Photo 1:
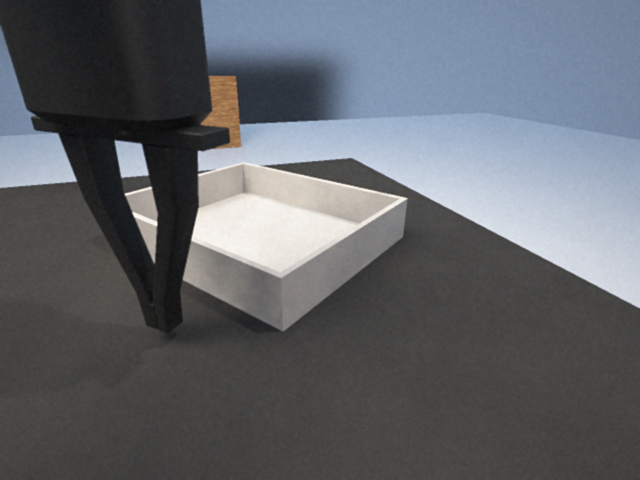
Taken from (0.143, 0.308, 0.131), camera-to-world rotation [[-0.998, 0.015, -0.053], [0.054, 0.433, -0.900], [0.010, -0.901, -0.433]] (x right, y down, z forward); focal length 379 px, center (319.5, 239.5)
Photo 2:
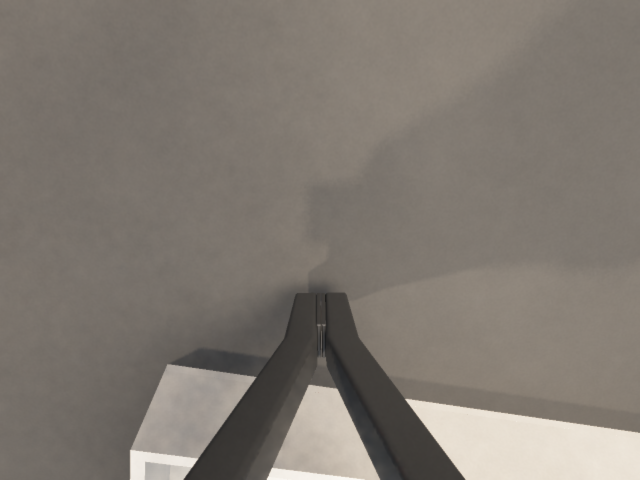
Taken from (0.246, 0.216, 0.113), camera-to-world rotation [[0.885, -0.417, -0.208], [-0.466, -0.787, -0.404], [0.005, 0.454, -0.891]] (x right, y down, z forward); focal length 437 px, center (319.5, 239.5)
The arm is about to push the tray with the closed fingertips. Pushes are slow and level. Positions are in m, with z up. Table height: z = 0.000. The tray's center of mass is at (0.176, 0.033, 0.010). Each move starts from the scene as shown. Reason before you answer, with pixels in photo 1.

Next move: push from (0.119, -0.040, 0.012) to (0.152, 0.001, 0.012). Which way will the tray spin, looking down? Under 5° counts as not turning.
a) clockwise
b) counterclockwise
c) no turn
Center of mass: (257, 227)
Path: (323, 194) to (288, 209)
Looking along the push, its line passes 0.002 m right of the center of mass.
That leaves almost no lever to turn it.
Answer: c

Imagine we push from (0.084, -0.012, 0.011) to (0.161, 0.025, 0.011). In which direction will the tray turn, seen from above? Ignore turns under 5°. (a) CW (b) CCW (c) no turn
Center of mass: (257, 227)
Path: (364, 204) to (277, 222)
The line of the push goes through the center of mass.
That leaves almost no lever to turn it.
Answer: c

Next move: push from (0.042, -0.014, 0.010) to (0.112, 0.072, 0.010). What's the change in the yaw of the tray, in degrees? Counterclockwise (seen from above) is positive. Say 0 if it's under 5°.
Center of mass: (257, 227)
Path: (410, 204) to (344, 248)
Looking along the push, its line passes 0.075 m left of the center of mass.
Pushing on the left turns it clockwise.
Answer: -25

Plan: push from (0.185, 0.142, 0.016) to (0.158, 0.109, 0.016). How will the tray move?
Center of mass: (257, 227)
Path: (218, 303) to (274, 269)
Looking along the push, its line passes 0.062 m right of the center of mass.
Pushing on the right turns it counterclockwise.
Answer: It slides, and turns counterclockwise by about 10° (seen from above).
